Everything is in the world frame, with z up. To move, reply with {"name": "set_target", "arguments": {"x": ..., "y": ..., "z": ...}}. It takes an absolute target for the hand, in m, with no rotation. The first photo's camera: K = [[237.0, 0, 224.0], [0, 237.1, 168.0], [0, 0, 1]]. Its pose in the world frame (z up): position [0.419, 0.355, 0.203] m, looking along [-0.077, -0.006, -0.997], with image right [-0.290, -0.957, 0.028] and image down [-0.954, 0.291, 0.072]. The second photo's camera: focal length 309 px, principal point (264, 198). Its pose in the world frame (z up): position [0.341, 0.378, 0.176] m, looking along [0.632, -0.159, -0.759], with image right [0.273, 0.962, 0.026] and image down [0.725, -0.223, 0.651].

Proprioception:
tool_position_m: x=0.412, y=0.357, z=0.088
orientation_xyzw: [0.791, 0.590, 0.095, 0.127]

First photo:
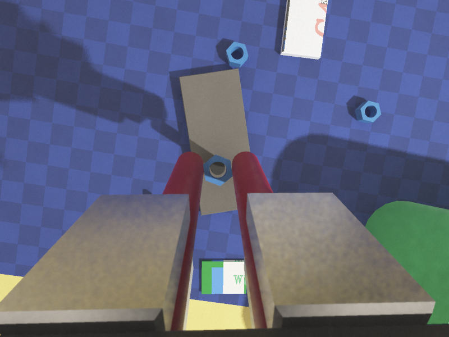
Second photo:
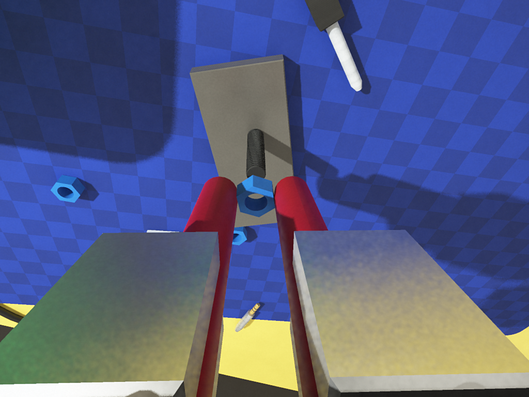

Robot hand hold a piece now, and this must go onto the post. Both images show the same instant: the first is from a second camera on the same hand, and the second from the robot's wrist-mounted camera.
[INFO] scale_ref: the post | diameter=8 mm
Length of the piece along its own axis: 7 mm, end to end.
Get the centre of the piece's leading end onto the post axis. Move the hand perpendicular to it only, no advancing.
{"name": "set_target", "arguments": {"x": 0.412, "y": 0.357, "z": 0.088}}
